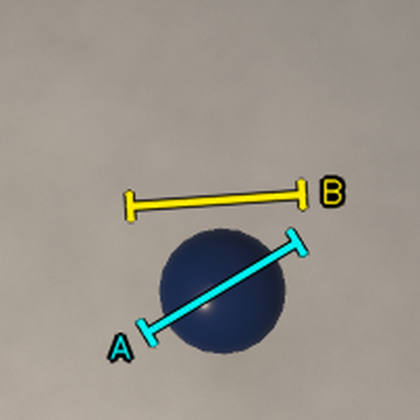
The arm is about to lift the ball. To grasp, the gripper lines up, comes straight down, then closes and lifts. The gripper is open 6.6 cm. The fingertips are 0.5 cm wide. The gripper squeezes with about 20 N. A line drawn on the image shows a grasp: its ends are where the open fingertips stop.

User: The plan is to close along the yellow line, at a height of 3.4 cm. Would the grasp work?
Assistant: No
